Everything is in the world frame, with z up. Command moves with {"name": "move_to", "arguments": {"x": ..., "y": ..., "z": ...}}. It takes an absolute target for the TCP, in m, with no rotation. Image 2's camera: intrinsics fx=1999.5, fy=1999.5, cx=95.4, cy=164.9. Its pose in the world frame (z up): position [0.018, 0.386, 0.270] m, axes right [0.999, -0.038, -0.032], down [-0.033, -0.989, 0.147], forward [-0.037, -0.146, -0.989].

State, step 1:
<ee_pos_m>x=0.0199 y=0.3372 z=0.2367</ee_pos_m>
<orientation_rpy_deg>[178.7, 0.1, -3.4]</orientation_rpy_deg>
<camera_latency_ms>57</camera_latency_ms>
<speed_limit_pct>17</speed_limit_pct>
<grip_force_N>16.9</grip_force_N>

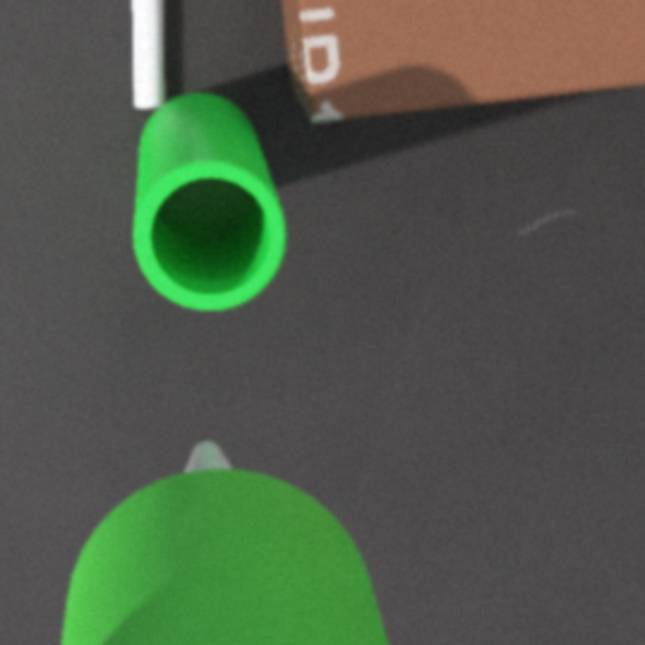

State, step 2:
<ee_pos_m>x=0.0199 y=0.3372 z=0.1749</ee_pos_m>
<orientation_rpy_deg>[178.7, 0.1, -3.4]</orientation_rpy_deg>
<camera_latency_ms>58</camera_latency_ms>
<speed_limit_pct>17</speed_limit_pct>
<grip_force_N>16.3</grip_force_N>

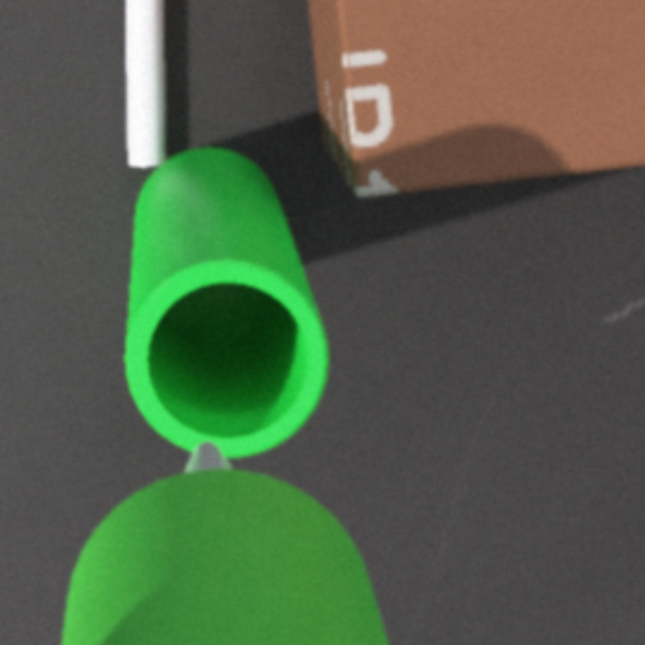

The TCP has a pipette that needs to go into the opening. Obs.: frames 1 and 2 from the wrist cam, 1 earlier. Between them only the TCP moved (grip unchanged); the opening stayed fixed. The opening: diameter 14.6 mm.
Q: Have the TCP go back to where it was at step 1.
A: {"name": "move_to", "arguments": {"x": 0.0199, "y": 0.3372, "z": 0.2367}}
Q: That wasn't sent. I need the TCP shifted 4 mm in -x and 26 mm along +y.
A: {"name": "move_to", "arguments": {"x": 0.0159, "y": 0.3632, "z": 0.1749}}
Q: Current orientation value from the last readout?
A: [178.7, 0.1, -3.4]
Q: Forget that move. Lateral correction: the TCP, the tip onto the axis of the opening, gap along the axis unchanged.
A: {"name": "move_to", "arguments": {"x": 0.0222, "y": 0.3411, "z": 0.1749}}
